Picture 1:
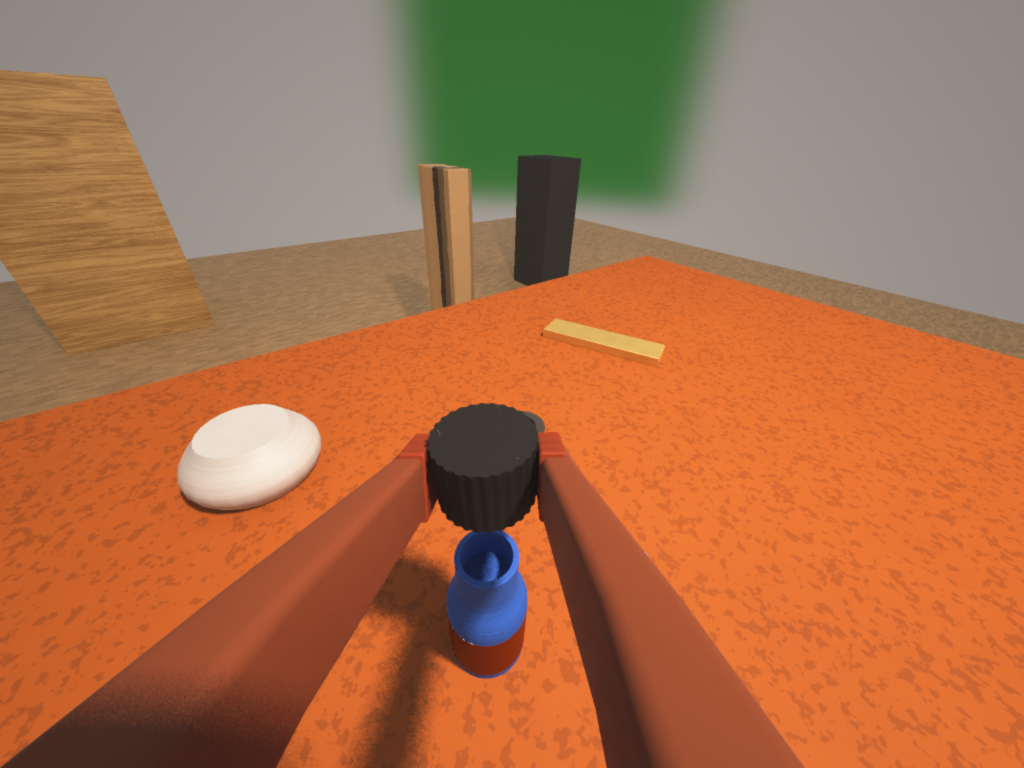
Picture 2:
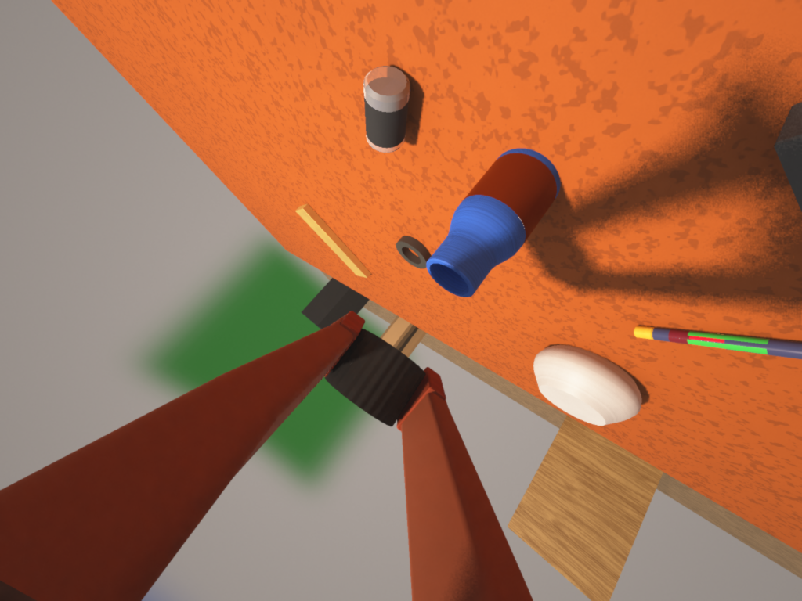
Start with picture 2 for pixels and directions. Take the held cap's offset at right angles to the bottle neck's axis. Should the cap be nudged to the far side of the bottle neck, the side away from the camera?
Yes
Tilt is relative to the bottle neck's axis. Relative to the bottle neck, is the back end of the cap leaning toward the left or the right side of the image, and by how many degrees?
Toward the right side, 3 degrees
